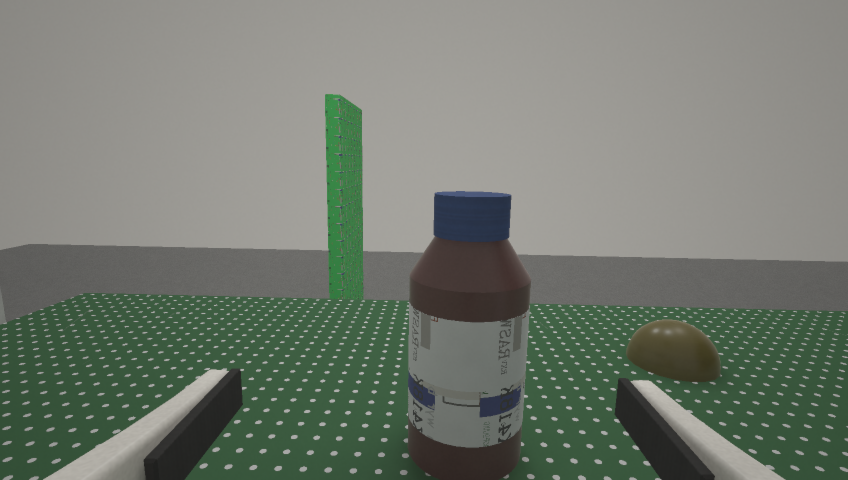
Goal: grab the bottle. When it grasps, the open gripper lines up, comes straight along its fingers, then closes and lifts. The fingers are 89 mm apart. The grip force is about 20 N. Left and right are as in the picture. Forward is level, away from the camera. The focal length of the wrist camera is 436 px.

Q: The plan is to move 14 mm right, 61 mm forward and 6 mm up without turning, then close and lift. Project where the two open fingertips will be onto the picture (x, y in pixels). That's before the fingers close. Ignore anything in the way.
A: [345, 289] and [584, 294]

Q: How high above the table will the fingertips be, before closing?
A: 66 mm

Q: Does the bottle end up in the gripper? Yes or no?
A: Yes

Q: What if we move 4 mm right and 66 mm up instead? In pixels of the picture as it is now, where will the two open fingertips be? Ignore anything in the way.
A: [242, 99] and [663, 105]

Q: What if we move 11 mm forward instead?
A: [259, 364] and [597, 373]

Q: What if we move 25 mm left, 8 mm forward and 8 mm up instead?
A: [155, 340] and [504, 348]

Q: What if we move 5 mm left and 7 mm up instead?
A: [218, 358] and [596, 368]

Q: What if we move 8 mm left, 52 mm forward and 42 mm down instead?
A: [284, 419] and [522, 425]

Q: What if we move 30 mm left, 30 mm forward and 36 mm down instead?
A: [195, 440] and [471, 447]
